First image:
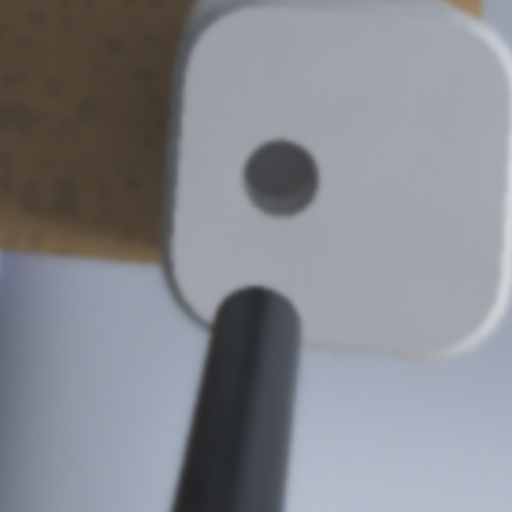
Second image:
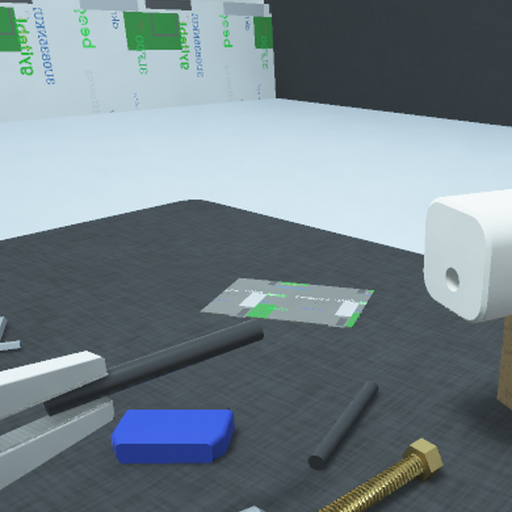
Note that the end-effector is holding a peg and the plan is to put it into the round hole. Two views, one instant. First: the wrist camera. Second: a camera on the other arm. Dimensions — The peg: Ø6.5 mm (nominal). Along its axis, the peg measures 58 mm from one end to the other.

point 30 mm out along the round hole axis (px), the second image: (374, 294)
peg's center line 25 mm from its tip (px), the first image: (230, 497)
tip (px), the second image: (258, 329)
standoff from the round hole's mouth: 68.4 mm
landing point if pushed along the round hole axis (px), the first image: (242, 177)
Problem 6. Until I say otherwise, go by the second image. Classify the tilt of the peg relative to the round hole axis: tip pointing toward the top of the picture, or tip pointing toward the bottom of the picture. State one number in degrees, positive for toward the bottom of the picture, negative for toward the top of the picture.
-8
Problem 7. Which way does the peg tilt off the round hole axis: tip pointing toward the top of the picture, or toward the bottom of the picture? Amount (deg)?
up, 8°
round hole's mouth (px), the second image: (452, 279)
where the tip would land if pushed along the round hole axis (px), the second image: (452, 290)
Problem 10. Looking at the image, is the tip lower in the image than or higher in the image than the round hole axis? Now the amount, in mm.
lower, 3.8 mm
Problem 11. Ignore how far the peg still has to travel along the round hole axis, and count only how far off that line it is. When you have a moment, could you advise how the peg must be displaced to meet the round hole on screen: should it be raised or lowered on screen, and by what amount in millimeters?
Raised, 3.8 mm
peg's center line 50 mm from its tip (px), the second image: (78, 392)
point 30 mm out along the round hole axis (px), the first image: (292, 230)
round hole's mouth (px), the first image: (280, 178)
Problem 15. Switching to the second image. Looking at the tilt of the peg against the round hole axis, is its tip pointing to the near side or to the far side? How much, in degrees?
far side, 7°
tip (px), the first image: (257, 330)
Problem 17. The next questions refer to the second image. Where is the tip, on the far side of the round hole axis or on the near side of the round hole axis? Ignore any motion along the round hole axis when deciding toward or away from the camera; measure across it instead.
far side
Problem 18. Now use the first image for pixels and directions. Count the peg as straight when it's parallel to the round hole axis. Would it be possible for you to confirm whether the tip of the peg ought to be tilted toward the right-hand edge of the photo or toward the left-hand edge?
It ought to be tilted toward the left-hand edge.
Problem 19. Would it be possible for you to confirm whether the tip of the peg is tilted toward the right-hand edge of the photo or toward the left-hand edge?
It is tilted toward the right-hand edge.
